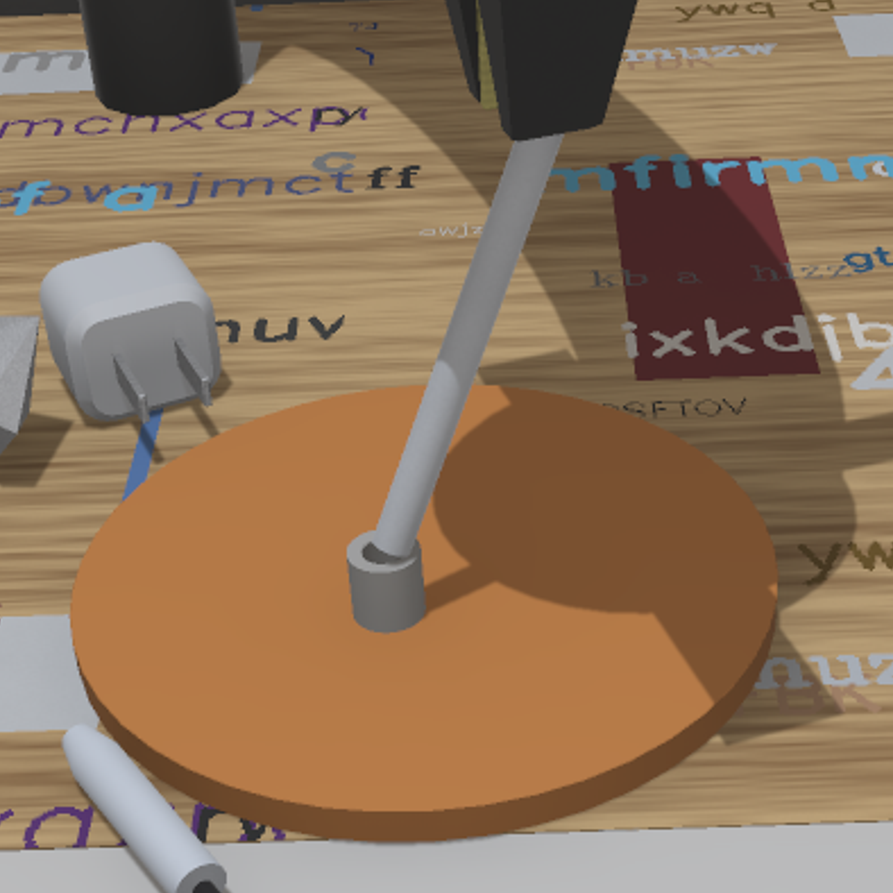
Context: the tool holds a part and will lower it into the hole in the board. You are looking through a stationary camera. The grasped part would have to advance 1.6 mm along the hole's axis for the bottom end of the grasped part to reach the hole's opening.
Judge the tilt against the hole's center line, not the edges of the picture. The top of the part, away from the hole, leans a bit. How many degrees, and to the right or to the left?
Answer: 23° to the right
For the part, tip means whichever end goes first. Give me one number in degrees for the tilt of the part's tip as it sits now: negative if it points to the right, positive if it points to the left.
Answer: +23°
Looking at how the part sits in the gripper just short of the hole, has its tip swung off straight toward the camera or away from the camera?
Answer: Its tip has swung 12° toward the camera.
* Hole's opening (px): (383, 550)
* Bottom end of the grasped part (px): (391, 546)
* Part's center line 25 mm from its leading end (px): (440, 409)
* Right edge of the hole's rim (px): (405, 548)
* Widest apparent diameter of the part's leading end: 40 px
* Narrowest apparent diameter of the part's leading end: 15 px
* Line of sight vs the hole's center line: 54°
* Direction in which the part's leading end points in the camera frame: [-0.34, 0.86, 0.39]
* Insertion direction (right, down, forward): [0.04, 0.78, 0.62]
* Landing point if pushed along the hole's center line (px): (391, 554)
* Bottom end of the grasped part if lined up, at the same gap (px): (382, 542)
